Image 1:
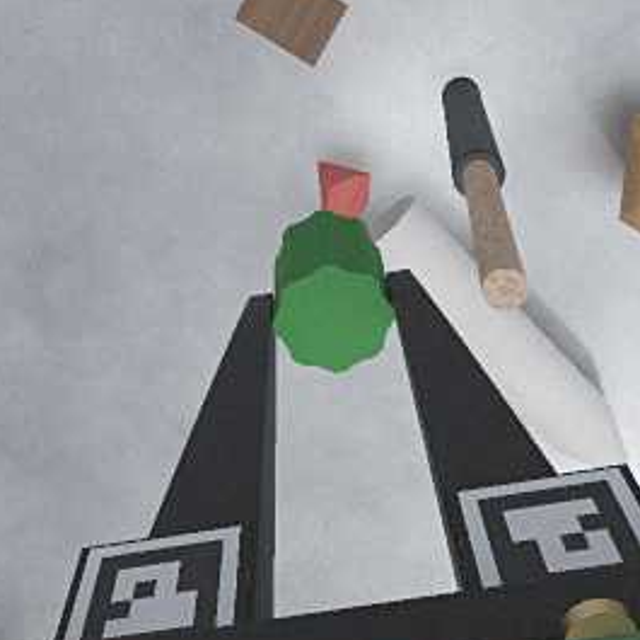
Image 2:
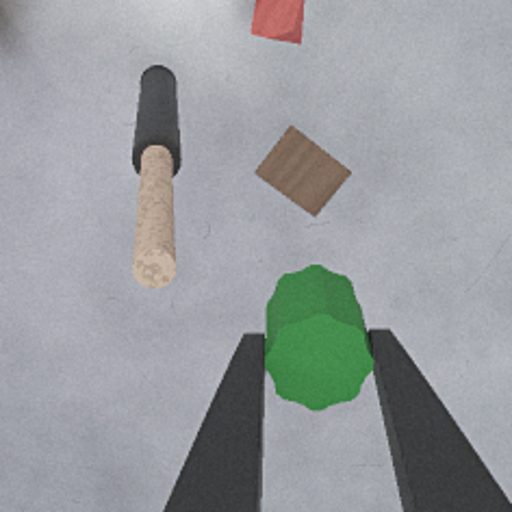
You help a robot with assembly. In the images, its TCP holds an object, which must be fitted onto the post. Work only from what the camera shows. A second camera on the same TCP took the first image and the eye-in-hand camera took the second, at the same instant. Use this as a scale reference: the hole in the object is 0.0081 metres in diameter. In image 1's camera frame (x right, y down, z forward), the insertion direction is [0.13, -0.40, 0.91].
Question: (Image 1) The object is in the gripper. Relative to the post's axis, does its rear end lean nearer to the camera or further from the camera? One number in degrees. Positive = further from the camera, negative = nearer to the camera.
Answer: +2.6

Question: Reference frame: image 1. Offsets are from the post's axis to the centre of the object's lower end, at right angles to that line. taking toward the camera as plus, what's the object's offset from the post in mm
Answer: +6.4 mm

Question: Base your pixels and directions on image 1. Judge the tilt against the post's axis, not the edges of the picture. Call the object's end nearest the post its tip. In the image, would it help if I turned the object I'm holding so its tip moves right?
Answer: Yes

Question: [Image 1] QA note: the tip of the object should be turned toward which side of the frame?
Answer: Right
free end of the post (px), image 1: (504, 289)
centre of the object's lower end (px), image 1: (327, 258)
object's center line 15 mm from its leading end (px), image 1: (331, 297)
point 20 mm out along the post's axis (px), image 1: (517, 344)
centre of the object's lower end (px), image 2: (313, 308)
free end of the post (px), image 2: (154, 268)
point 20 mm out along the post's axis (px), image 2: (153, 320)
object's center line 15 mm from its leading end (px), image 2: (317, 343)
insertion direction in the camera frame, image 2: [-0.14, -0.49, 0.86]
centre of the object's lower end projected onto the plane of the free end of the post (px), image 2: (312, 305)
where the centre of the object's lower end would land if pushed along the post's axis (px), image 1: (328, 255)

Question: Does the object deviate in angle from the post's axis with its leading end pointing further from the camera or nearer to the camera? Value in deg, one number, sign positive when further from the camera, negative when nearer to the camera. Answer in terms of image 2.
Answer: +4.3

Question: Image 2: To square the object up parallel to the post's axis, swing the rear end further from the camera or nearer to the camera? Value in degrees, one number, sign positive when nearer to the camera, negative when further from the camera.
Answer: -4.3

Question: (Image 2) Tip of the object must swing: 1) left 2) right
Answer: 1

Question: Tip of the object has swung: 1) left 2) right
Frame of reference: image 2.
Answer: 2
